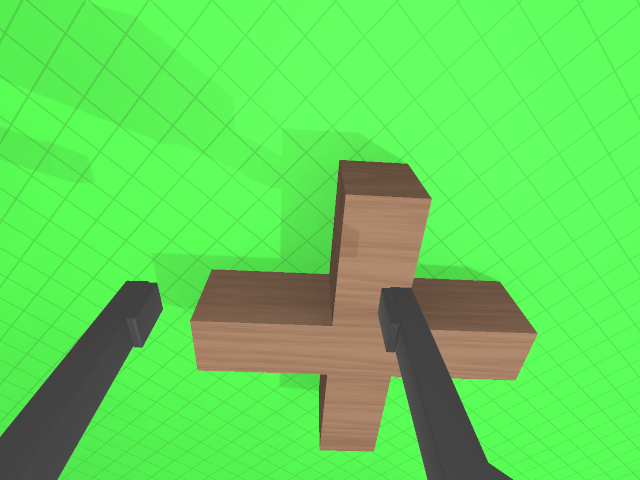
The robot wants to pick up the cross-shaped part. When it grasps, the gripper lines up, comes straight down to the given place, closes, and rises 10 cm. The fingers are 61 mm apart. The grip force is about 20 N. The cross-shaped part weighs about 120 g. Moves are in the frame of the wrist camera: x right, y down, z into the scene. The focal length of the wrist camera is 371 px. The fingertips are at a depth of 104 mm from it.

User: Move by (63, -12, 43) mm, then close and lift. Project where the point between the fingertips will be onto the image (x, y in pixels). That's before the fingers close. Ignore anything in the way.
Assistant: (444, 251)

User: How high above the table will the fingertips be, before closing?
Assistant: 11 mm

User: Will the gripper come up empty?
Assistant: Yes

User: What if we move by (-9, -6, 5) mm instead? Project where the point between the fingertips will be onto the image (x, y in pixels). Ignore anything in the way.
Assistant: (241, 275)
